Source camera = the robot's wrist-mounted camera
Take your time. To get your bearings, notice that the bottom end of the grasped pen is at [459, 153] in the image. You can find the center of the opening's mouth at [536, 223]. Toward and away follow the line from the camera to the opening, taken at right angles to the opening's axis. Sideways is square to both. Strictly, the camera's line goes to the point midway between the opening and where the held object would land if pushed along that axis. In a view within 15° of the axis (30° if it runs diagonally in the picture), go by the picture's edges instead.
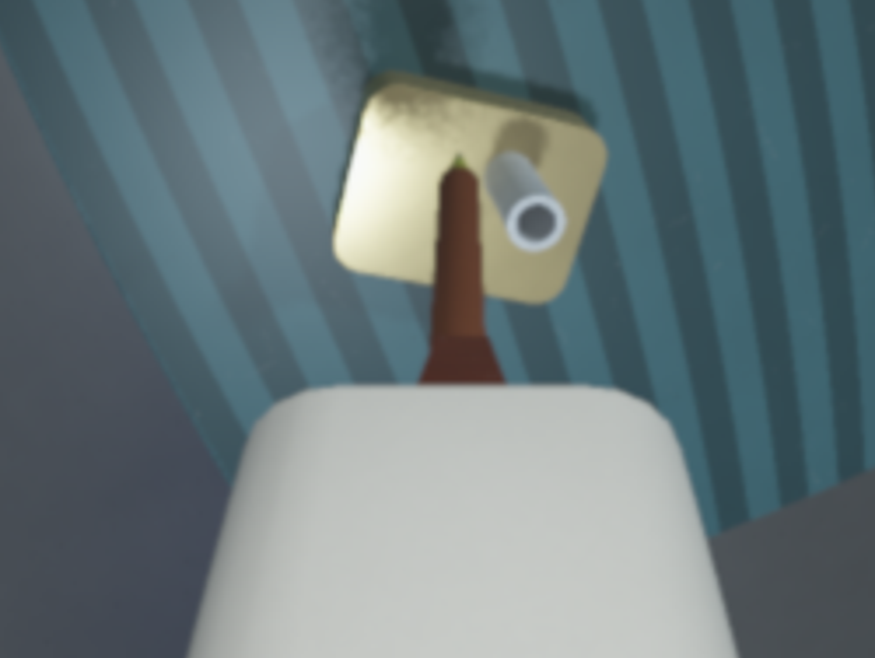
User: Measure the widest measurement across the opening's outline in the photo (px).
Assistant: 43
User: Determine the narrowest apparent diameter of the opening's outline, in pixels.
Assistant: 38
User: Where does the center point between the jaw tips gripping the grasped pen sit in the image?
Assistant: [462, 393]
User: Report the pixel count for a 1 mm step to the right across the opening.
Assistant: 3.3
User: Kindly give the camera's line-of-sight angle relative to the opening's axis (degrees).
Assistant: 25.6
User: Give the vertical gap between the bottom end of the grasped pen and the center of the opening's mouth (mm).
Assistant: 3.4
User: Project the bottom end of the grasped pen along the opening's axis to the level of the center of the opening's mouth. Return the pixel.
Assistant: [457, 150]
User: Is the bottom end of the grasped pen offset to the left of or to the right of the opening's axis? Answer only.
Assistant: left
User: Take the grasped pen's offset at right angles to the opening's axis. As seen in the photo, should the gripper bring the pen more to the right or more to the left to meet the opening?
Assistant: It should bring it more to the right.
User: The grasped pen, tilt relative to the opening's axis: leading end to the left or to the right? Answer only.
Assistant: right
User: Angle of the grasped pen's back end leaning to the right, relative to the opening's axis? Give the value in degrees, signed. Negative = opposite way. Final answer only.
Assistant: -9.4
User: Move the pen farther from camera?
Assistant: Yes
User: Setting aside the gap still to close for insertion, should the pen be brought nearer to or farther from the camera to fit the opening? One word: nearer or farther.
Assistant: farther
